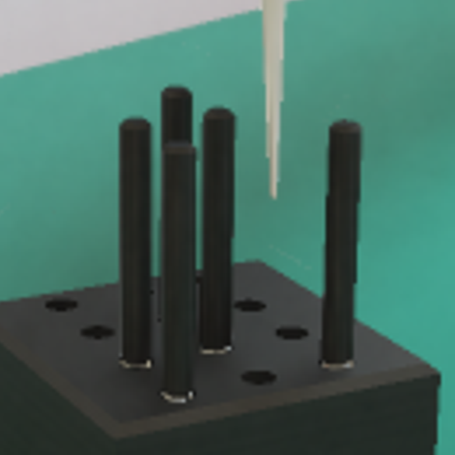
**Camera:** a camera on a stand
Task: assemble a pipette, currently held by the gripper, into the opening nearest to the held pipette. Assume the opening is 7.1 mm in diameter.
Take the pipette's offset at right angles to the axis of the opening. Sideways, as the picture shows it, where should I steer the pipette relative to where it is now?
Further left

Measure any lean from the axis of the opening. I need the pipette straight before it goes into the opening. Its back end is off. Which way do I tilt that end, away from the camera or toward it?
Toward the camera.

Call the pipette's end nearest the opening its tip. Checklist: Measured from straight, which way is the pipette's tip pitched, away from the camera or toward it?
The tip is pitched 16° toward the camera.
